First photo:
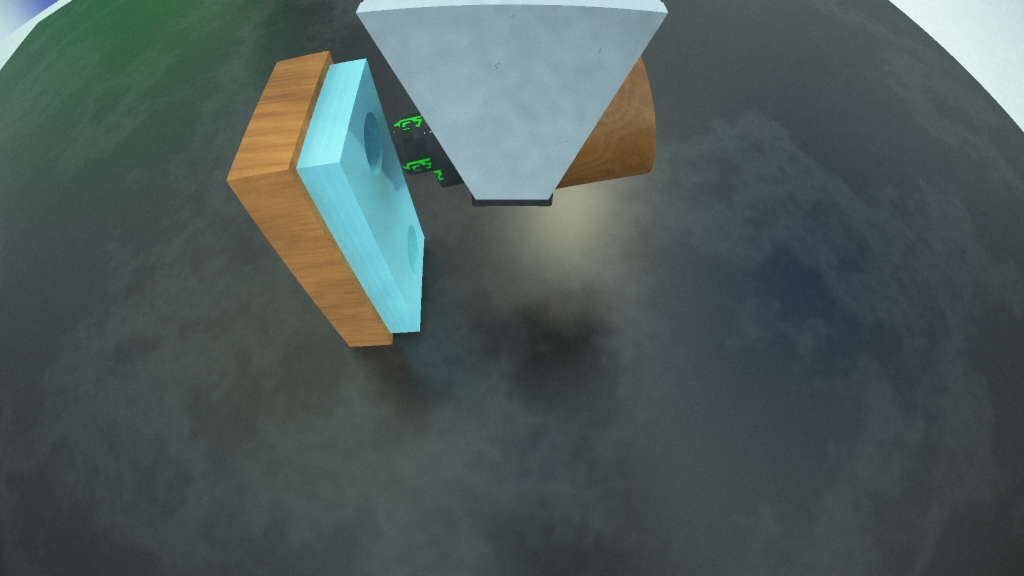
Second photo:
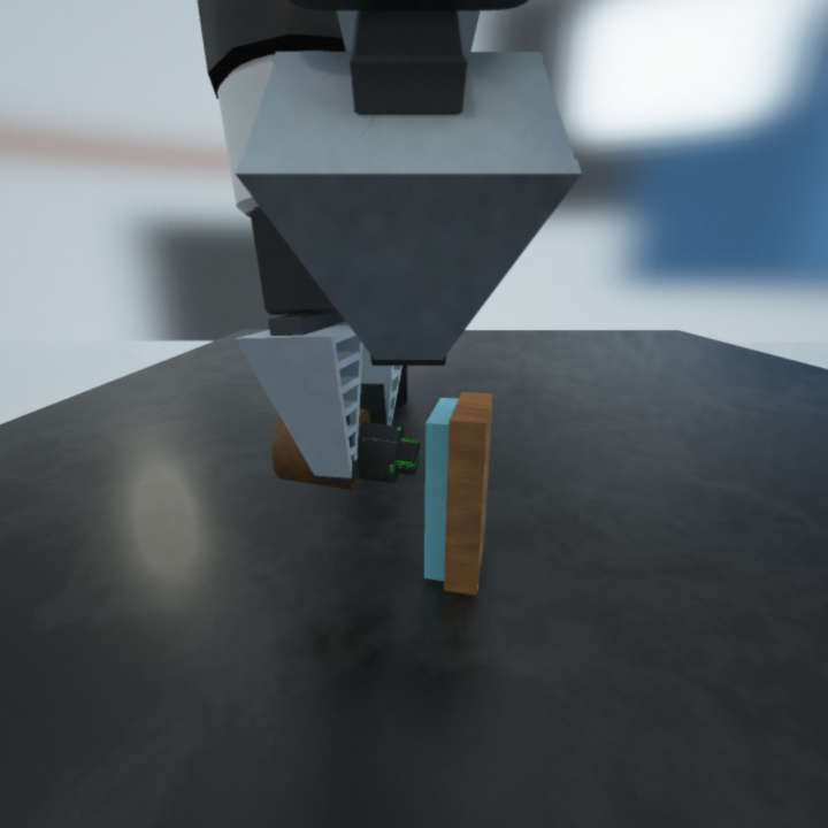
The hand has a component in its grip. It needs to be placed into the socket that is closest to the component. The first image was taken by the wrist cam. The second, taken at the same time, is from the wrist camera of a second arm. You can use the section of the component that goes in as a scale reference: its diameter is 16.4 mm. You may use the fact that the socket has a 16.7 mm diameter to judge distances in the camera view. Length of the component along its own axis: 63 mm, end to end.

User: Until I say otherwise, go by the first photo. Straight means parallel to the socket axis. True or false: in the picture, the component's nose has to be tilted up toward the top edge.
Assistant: True
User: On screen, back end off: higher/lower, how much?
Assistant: Higher, 6°
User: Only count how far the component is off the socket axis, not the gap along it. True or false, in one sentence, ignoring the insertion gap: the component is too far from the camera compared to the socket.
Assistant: True, it is too far from the camera.
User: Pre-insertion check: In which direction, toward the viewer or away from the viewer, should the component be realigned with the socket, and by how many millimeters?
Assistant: Toward the viewer, 6.5 mm
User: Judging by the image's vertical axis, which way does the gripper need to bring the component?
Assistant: Up
